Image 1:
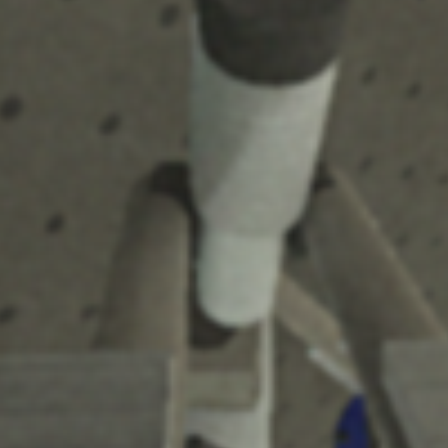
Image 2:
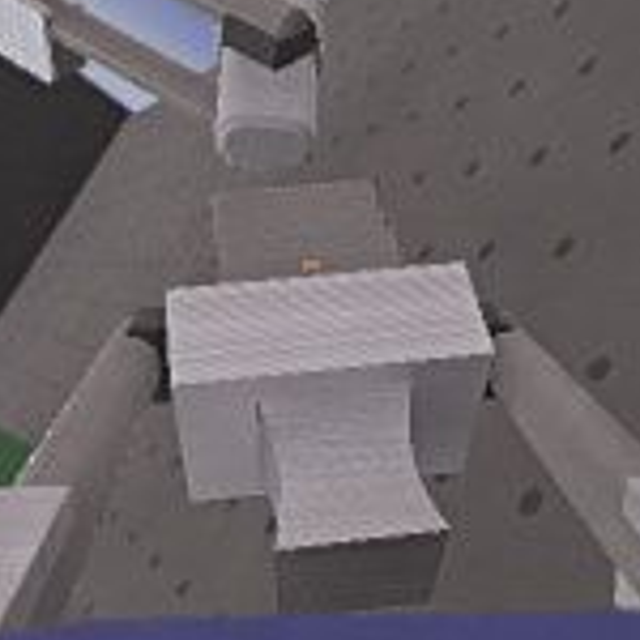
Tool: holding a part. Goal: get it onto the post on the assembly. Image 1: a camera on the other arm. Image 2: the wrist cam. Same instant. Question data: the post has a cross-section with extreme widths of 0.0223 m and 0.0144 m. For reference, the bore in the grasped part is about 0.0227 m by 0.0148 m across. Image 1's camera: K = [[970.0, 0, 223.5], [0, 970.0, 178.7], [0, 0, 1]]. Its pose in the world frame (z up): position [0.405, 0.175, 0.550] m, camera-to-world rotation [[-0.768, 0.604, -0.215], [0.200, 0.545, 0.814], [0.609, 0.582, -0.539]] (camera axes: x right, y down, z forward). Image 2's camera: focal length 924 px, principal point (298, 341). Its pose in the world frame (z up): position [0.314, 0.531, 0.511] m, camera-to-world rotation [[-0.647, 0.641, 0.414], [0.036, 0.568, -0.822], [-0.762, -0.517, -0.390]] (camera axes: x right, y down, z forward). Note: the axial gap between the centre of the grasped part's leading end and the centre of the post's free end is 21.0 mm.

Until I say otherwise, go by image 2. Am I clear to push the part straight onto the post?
No. Tilt the part's rear end 8 degrees left, pivoting on its leading end. Roll it 8 degrees clockwise, as seen from its rear end. Move the part 6.2 mm left and 4.7 mm closer to the camera. Then push it straight on.
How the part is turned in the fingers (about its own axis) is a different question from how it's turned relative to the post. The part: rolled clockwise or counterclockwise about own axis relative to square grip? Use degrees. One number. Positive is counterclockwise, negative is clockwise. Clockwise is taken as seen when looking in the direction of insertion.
0
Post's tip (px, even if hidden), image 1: (232, 279)
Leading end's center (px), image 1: (205, 300)
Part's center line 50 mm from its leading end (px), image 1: (195, 367)
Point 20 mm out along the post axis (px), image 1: (226, 324)
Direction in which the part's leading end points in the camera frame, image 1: [0.07, -0.46, -0.88]
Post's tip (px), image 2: (265, 148)
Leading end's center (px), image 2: (293, 230)
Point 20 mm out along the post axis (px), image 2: (263, 209)
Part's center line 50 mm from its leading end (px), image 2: (330, 430)
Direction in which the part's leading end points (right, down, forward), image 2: [-0.13, -0.77, 0.63]
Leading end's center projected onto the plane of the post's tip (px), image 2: (293, 166)
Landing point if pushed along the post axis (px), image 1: (209, 251)
